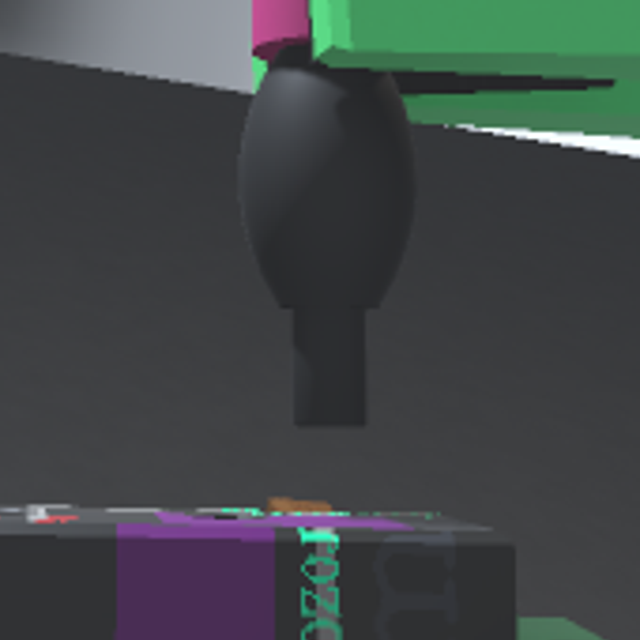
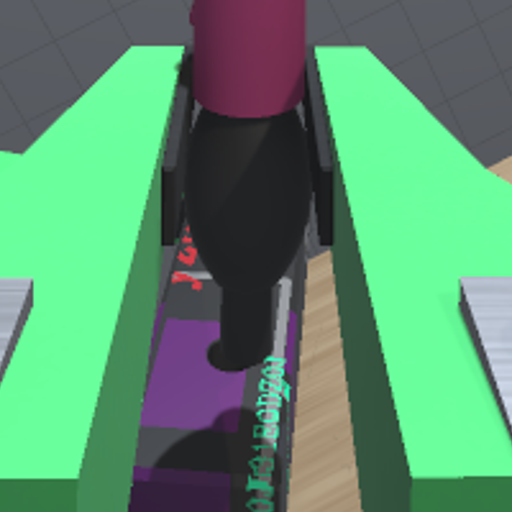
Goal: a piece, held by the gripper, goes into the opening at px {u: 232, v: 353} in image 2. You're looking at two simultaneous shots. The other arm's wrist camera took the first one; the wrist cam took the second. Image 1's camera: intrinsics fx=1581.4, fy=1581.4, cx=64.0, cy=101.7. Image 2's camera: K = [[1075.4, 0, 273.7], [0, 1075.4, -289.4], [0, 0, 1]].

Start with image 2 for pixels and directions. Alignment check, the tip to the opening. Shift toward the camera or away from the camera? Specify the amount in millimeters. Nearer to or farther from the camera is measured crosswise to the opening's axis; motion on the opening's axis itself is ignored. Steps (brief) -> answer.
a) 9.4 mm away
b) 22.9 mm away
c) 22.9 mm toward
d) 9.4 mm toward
Image 2: tip at [246, 349], opening at [232, 353]
Image 1: tip at [329, 426], opening at [227, 516]
Let g be the gap along the axis, d the offset away from image 2's camera, and s the offset to the right in image 2
s ≈ 1.8 mm
In image 2 it looks 0.4 mm out along the axis: 0.8 g + 0.6 d = 0.4
In image 1 it looks 8.7 mm across the axis (right is positive): -0.97 d - 0.23 s = 8.7
Solving: g = 7.5 mm, d = -9.4 mm
=> a
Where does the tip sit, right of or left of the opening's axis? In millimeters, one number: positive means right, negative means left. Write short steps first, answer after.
Tip at [246, 349], opening at [232, 353]
Gap along the axis ≈ 7.4 mm
Pushed straight in, it lands at [245, 405]
Its miss has a component of 13.8 px right
Scale that way ≈ 7.82 px/mm
Offset = 13.8 / 7.82 = 1.8 mm
=> +1.8
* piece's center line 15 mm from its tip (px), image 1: [328, 252]
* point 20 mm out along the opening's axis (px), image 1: [228, 275]
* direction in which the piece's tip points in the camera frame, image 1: [-0.02, 0.98, -0.18]
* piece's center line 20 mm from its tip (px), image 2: [247, 195]
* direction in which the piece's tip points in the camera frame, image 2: [-0.01, 0.99, 0.10]
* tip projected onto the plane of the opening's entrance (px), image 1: [330, 515]
